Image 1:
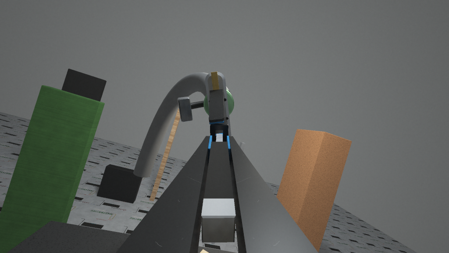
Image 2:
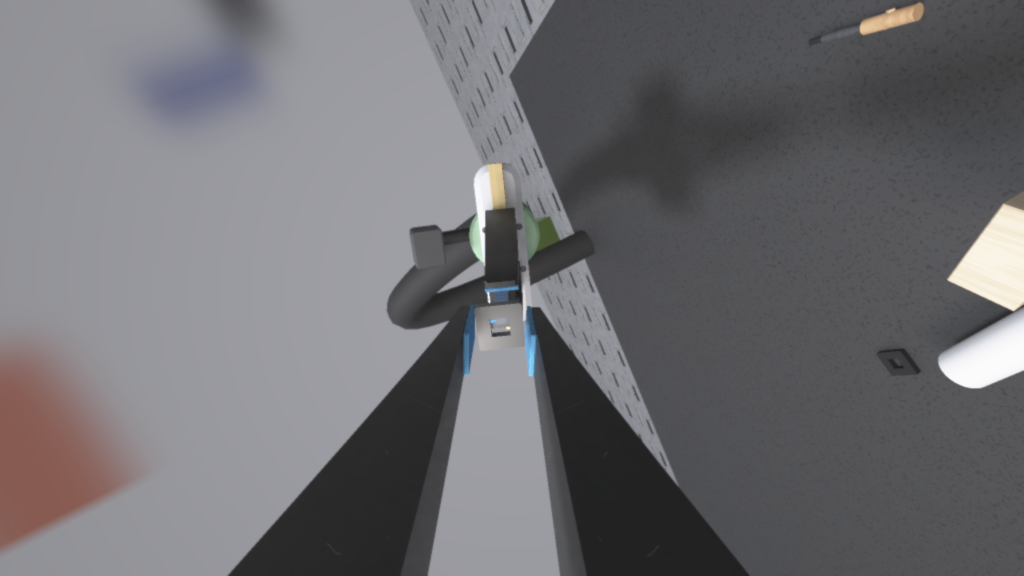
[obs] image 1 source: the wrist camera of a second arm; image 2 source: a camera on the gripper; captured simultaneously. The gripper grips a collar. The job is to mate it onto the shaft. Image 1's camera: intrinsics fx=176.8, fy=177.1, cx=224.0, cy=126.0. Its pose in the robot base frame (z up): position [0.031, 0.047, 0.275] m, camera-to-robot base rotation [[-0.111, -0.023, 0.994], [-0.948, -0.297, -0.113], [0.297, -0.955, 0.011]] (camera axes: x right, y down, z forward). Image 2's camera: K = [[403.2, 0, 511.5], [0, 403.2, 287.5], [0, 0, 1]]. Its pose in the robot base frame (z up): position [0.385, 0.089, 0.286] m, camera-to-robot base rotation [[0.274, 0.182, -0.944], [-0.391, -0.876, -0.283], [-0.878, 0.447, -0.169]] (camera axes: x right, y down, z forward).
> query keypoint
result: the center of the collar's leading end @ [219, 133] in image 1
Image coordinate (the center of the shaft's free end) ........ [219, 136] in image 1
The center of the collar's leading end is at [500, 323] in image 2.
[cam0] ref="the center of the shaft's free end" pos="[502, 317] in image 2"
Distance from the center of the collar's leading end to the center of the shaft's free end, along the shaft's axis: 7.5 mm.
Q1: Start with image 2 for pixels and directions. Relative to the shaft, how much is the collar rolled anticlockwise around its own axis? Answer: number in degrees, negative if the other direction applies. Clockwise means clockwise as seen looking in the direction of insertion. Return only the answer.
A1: 0
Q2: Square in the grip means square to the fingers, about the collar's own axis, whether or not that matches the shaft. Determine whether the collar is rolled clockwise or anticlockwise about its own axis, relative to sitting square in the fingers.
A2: anticlockwise
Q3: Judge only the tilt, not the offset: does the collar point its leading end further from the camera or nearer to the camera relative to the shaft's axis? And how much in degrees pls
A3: 0 degrees
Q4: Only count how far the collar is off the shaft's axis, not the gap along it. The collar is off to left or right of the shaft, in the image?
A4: Left
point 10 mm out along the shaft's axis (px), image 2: [501, 326]
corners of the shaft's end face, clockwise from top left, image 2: [494, 311], [508, 310], [509, 323], [495, 324]
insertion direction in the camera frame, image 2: [-0.02, -0.30, 0.95]
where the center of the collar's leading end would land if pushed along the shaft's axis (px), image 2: [500, 316]
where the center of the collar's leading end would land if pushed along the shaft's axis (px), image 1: [219, 136]
